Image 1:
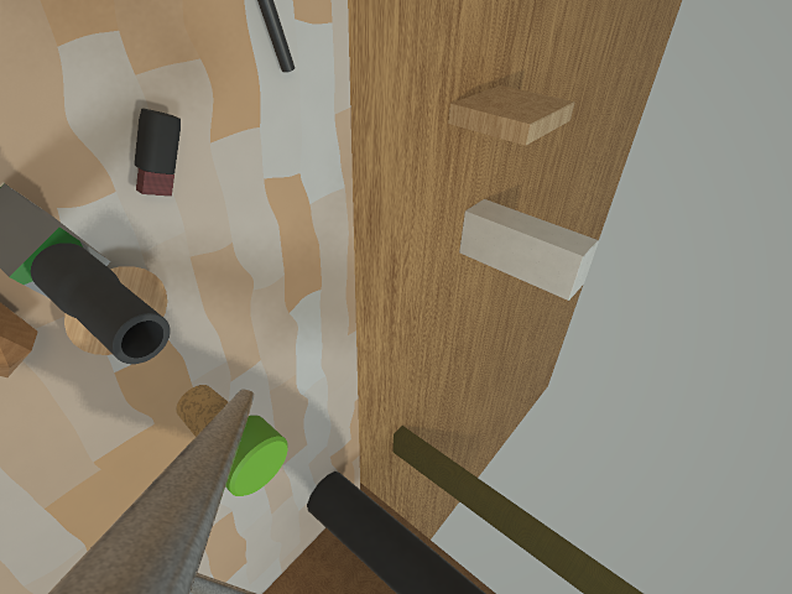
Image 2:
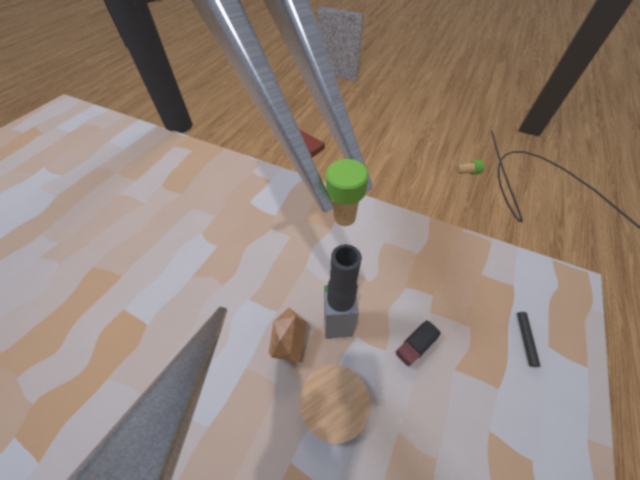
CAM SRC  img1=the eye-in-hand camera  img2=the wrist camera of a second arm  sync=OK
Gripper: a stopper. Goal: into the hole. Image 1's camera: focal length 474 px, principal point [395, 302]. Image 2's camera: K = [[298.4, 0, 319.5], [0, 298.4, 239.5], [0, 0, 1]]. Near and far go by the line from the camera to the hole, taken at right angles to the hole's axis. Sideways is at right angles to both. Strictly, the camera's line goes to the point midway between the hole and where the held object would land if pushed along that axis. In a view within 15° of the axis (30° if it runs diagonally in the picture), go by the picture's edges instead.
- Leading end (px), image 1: [194, 401]
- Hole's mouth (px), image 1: [143, 339]
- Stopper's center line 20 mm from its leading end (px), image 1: [230, 436]
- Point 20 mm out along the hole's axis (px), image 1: [171, 364]
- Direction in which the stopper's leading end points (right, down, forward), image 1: [-0.76, -0.46, 0.47]
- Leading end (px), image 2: [344, 217]
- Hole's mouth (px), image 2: [346, 256]
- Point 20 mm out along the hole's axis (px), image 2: [348, 239]
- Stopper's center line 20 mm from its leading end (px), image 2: [346, 194]
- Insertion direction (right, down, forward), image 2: [0.00, 0.58, 0.81]
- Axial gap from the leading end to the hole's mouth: 40.8 mm
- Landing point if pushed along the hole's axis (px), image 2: [341, 254]
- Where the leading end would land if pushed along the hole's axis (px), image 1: [133, 345]

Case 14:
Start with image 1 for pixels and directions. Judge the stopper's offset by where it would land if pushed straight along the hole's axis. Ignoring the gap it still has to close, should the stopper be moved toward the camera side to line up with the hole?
No

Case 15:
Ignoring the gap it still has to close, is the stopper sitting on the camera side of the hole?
Yes

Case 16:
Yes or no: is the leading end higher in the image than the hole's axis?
No

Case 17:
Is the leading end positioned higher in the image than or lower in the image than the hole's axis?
Lower

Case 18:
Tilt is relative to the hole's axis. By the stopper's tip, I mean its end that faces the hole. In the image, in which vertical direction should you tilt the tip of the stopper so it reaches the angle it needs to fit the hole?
Down

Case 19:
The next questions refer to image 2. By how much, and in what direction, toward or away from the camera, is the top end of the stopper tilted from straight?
2° toward the camera

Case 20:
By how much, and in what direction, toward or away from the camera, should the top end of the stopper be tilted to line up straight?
2° away from the camera
